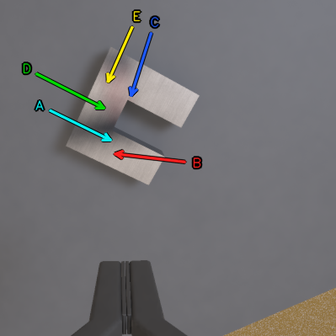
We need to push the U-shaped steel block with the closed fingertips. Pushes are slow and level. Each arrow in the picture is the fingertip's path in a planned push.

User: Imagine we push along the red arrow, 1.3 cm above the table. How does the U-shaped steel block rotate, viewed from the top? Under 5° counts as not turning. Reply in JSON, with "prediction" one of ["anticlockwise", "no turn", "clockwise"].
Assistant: {"prediction": "clockwise"}
